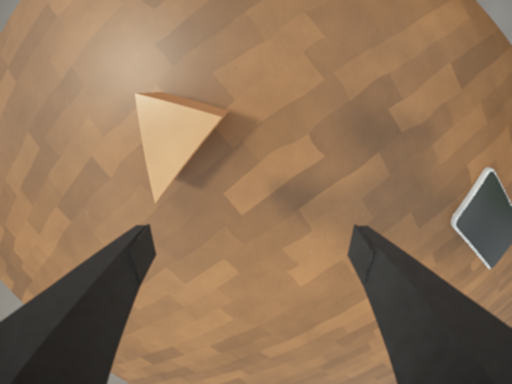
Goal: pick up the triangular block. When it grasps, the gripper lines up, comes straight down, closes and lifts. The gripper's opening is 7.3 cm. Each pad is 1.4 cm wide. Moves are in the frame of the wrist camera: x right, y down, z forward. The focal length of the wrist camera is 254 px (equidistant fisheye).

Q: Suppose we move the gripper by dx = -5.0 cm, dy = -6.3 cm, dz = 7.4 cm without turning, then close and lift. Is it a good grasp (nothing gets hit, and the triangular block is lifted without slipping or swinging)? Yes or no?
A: Yes
